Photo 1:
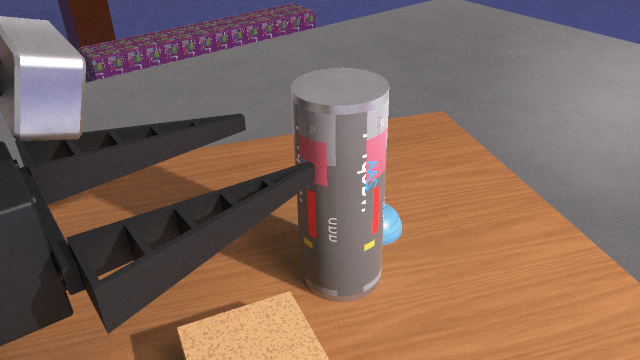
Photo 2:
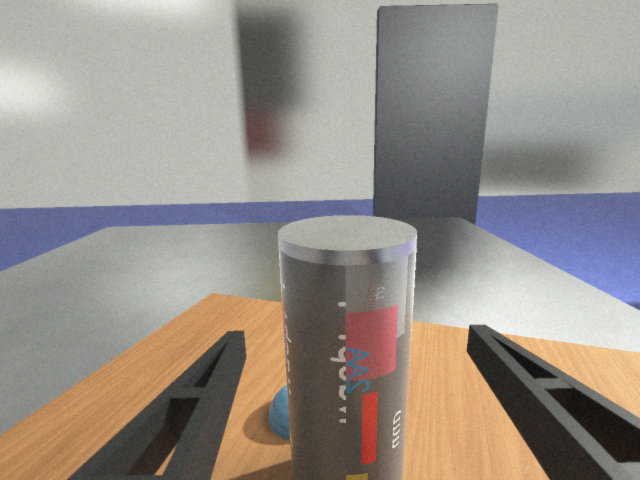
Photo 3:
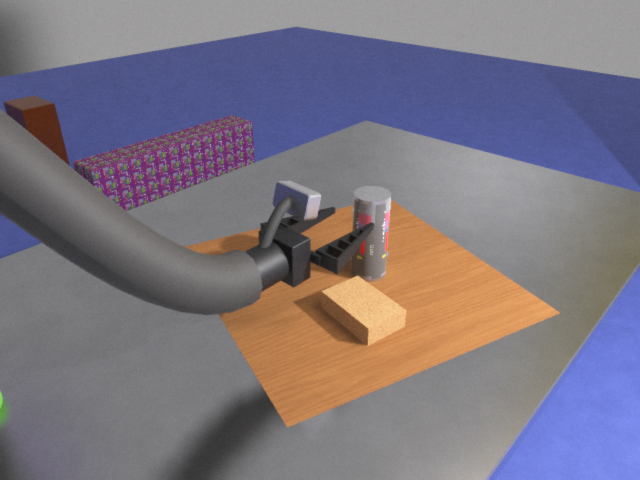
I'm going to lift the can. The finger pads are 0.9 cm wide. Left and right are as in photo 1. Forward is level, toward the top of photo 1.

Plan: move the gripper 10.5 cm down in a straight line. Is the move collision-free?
No.
